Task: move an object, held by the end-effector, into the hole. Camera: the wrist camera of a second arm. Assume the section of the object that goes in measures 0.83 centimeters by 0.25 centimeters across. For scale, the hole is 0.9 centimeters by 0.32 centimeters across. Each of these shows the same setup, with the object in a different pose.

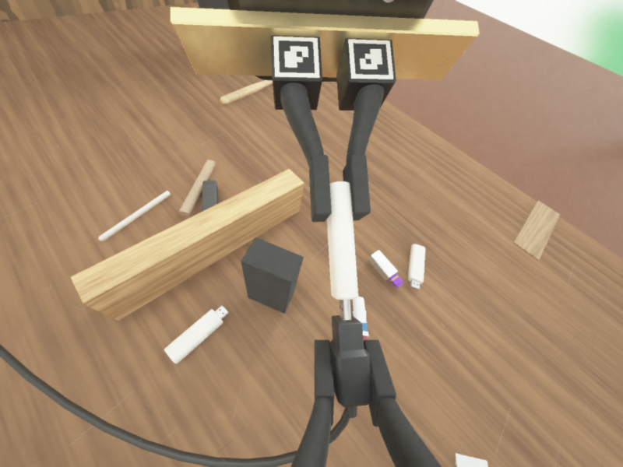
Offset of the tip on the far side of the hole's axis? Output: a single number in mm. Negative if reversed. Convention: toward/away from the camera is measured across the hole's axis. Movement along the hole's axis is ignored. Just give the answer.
0.0
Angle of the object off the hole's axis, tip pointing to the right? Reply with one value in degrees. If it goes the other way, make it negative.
0
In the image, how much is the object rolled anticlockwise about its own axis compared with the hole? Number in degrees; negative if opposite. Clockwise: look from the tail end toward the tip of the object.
0
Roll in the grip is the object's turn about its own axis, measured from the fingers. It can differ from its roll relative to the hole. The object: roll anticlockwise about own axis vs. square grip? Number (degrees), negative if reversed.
0
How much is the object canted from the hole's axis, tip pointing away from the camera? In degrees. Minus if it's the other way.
0
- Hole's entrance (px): x=345, y=318
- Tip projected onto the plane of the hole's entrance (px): x=345, y=318

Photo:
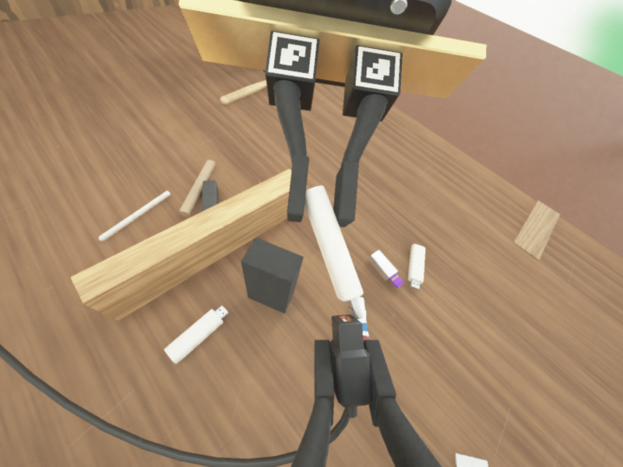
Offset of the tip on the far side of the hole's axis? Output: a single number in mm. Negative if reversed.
1.0
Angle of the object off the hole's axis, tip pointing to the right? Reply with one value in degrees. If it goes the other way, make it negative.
16
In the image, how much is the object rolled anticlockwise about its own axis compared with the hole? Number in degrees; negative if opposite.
0
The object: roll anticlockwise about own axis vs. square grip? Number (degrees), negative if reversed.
0
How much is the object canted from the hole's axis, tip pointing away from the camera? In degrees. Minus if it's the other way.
3
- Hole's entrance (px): x=345, y=318
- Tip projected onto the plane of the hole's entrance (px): x=357, y=317

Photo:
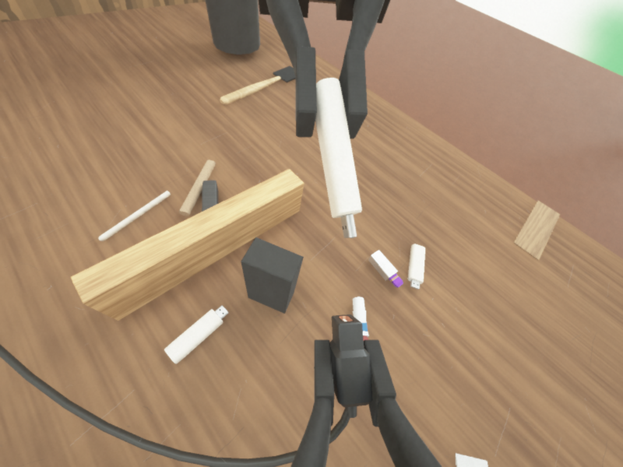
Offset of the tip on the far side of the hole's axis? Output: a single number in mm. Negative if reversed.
-10.7
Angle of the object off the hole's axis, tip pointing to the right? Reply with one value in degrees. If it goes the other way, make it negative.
6
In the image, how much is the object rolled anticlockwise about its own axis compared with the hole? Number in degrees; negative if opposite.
0
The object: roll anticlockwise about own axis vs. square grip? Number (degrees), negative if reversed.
1
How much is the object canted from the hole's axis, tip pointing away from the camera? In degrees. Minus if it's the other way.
8
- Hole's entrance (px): x=345, y=318
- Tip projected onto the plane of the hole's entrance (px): x=356, y=326

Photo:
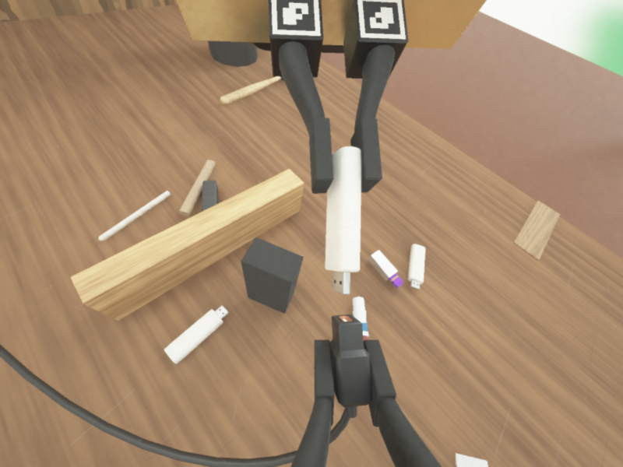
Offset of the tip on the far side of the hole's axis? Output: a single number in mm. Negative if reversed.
-6.0
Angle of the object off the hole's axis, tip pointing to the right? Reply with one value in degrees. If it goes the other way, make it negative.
-5
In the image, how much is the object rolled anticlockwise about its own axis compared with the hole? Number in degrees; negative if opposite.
18
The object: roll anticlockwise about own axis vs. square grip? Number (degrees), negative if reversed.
18
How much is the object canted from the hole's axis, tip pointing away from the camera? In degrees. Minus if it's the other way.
1
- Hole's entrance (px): x=345, y=318
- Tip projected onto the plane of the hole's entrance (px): x=342, y=322
